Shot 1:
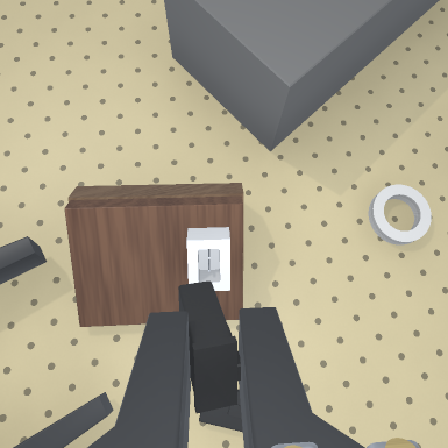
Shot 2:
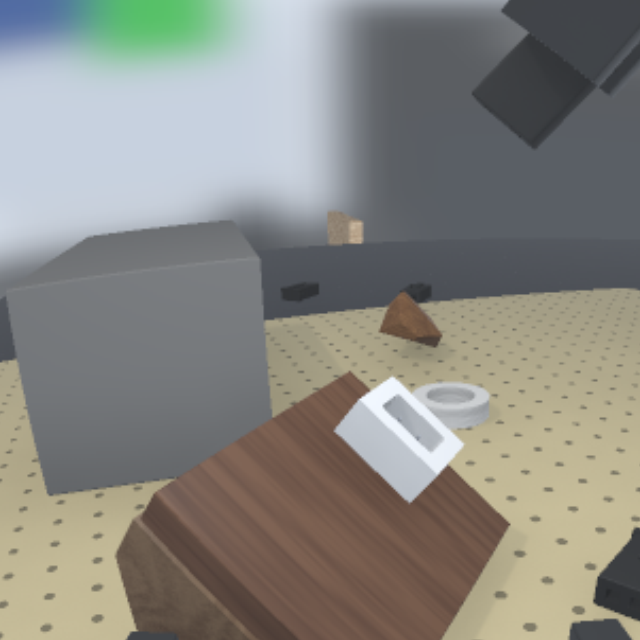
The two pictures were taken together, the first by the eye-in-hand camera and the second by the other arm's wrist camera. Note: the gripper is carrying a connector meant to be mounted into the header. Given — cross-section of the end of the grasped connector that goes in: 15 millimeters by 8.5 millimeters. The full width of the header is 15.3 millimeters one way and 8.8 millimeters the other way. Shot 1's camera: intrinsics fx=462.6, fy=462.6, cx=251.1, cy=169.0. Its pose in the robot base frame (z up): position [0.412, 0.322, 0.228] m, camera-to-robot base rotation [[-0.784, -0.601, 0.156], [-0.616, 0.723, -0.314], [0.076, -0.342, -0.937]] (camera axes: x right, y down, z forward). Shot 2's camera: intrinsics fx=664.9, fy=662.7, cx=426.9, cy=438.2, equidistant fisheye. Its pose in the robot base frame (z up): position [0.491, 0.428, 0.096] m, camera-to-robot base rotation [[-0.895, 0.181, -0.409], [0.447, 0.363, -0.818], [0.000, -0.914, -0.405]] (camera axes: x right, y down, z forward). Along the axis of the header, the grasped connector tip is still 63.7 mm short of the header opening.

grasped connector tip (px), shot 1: [195, 307]
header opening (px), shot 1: [209, 266]
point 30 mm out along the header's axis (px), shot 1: [209, 311]
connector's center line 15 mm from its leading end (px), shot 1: [207, 346]
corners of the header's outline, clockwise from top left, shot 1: [197, 249], [219, 248], [220, 282], [198, 283]
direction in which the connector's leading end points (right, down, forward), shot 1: [-0.28, -0.33, 0.90]
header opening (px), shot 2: [414, 422]
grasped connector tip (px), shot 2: [503, 122]
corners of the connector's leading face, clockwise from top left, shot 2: [469, 92], [530, 143], [535, 151], [478, 103]
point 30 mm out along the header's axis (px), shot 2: [497, 331]
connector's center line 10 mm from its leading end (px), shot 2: [538, 84]
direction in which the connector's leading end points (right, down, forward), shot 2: [-0.65, 0.66, 0.36]
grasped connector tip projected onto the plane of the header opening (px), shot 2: [327, 349]
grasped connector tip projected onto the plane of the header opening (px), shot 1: [199, 208]

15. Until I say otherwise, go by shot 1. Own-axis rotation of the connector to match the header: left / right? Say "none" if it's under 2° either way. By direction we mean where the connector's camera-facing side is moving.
none

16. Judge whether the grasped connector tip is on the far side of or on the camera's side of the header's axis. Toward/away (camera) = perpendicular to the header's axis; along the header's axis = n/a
camera's side

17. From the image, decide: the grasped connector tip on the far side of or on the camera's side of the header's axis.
camera's side

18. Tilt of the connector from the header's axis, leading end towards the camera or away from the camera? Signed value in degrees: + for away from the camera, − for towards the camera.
-1

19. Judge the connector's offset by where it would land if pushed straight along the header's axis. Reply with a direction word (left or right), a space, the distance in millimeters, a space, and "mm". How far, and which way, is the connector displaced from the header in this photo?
left 4 mm

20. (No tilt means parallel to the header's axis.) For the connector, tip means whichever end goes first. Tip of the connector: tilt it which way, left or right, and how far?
11° to the right

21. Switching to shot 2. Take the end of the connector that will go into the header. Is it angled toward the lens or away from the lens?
Toward the lens

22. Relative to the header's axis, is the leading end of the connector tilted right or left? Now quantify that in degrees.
3° left

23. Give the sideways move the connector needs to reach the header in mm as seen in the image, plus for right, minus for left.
+26 mm
